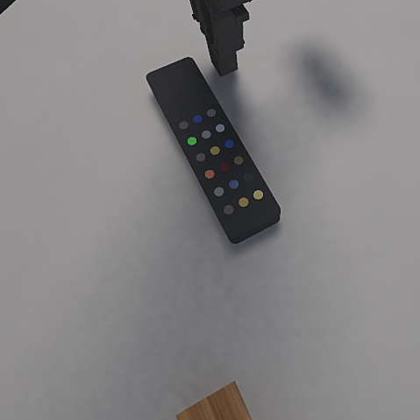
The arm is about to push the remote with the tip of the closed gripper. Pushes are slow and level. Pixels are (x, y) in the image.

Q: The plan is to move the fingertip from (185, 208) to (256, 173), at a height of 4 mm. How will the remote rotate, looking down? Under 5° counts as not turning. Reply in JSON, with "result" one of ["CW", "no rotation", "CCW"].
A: {"result": "CCW"}

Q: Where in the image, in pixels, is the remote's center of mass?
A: (210, 144)
